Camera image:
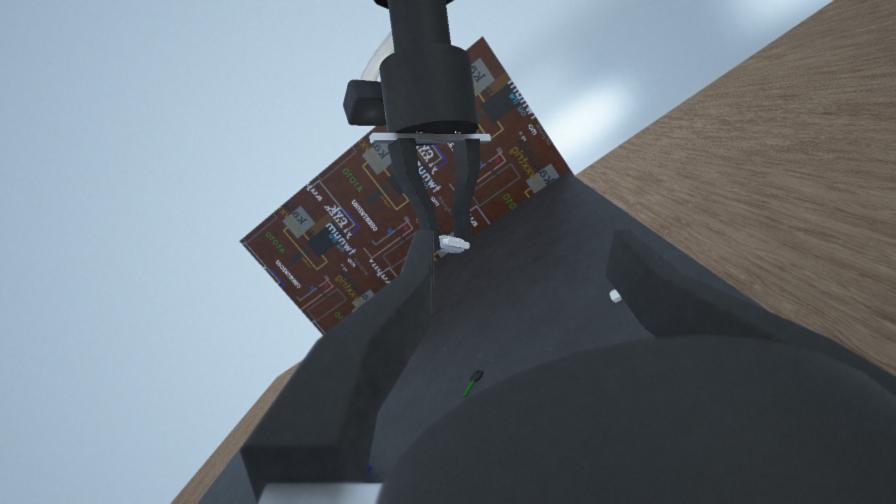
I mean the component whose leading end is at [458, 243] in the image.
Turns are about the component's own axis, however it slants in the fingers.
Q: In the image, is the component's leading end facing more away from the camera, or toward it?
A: toward
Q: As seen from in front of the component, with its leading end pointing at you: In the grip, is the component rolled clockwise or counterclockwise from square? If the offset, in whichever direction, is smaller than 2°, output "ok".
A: clockwise
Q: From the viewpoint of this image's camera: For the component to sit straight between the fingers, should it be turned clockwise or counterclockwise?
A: counterclockwise
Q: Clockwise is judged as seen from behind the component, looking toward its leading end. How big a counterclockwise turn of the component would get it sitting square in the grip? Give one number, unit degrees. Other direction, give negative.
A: -16.9
